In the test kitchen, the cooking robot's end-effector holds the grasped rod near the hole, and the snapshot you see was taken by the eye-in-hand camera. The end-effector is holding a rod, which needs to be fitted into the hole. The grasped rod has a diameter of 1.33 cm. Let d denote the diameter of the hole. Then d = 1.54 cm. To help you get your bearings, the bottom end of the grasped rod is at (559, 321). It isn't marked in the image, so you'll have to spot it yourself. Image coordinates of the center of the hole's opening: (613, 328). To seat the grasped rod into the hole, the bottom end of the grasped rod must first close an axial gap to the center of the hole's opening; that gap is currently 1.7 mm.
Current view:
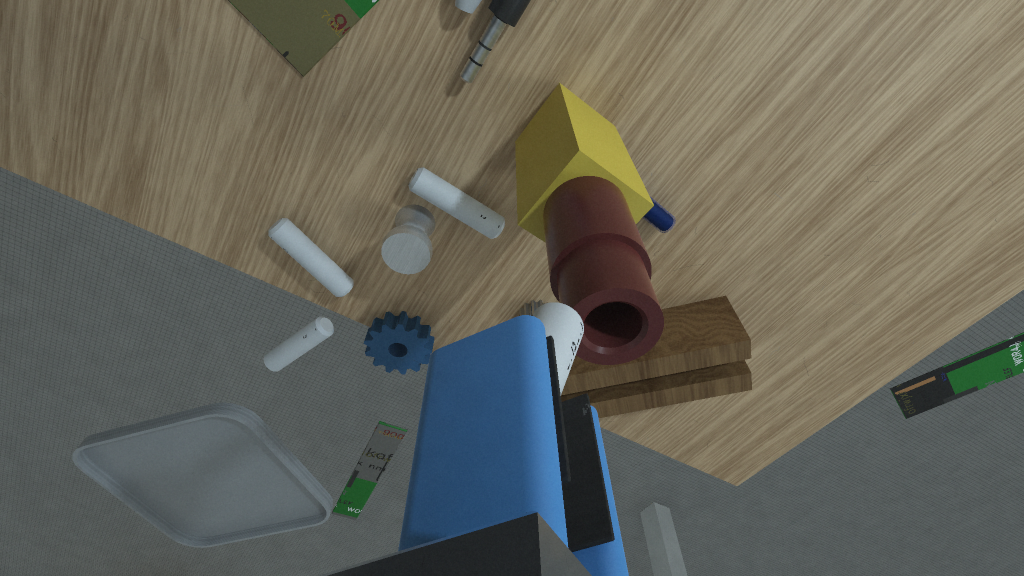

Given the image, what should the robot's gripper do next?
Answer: Tilt the rod's back end 16° to the right and 11° away from the viewer, pivoting on its leading end. Move the rod 13.1 mm to the right and 6.8 mm away from the viewer. Then slide it straight in.
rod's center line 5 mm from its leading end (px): (554, 332)
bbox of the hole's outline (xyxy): [583, 305, 643, 350]
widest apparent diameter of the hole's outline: 60 px
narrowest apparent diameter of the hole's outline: 45 px
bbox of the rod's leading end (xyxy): [541, 305, 577, 337]
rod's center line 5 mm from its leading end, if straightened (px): (560, 334)
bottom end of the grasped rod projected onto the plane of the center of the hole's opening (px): (558, 317)
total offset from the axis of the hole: 14.8 mm
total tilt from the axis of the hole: 19°
